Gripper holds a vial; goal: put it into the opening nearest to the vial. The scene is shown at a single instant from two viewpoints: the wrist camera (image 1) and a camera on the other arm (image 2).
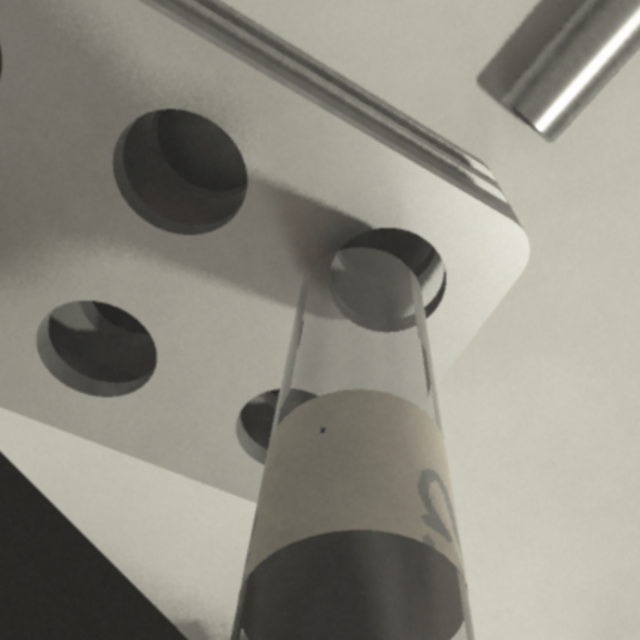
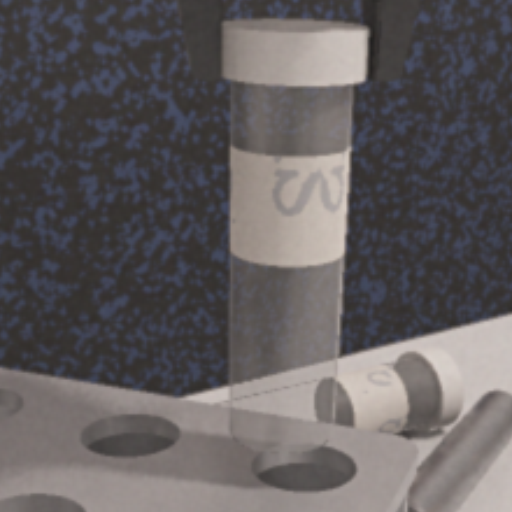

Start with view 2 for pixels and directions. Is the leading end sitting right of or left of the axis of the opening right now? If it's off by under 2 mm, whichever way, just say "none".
Left
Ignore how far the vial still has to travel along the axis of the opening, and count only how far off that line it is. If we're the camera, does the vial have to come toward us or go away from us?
away from us
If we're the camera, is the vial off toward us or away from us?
toward us
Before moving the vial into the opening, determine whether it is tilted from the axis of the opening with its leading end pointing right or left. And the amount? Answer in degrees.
1° left
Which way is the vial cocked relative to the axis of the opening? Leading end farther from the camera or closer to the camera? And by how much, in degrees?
1° farther
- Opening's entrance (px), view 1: (388, 282)
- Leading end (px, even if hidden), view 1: (361, 301)
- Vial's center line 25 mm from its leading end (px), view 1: (359, 365)
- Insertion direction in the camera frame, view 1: [-0.06, -0.45, 0.89]
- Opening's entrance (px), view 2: (304, 466)
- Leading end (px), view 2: (281, 432)
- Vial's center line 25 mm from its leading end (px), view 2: (284, 345)
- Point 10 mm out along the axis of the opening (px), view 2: (305, 433)
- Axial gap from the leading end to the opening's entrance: 0.0106 m
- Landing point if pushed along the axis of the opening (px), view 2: (280, 467)
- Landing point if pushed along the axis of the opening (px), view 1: (362, 280)
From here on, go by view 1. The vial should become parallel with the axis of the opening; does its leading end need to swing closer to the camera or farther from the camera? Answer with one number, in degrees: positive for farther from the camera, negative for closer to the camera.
+1
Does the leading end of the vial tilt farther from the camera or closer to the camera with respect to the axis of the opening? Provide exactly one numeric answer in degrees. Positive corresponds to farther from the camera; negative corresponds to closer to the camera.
-1
